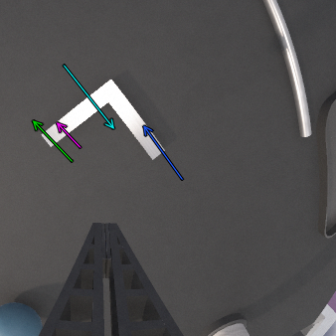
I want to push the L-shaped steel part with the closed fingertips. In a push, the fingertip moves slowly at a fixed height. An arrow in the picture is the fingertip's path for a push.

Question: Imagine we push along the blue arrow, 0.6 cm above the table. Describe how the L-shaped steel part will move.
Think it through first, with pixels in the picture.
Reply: The push goes from (182, 179) to (144, 126).
In the picture, it goes mostly up.
The center of mass is at (106, 119).
The push's line passes right of the center of mass.
Pushing up, right of the center of mass, turns it counterclockwise.
Answer: It slides, and turns counterclockwise by about 15° (seen from above).
